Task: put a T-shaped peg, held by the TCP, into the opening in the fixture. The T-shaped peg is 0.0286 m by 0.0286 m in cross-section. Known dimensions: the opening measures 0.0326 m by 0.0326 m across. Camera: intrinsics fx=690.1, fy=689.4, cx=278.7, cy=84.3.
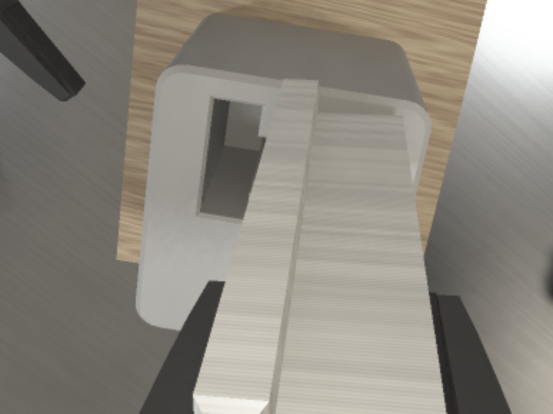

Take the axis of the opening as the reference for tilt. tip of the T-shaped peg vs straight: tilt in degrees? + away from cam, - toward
-3°
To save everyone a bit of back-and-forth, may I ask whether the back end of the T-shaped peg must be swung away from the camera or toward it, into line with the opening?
Toward
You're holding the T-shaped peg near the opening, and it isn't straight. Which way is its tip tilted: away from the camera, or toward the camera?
toward
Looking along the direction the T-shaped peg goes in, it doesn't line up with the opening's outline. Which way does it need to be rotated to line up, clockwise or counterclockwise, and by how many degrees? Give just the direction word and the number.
clockwise 8
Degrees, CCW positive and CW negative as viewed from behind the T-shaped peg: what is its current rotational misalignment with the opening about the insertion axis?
8°
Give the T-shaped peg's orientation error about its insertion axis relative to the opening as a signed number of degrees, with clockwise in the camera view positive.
-8°
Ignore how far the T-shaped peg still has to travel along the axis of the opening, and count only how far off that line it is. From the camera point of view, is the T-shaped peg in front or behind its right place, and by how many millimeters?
In front, 12 mm
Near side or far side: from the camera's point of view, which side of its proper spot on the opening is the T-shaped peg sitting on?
Near side
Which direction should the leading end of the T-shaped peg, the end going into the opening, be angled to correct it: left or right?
left
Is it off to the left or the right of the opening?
right
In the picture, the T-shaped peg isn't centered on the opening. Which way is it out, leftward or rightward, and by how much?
Rightward, 17 mm
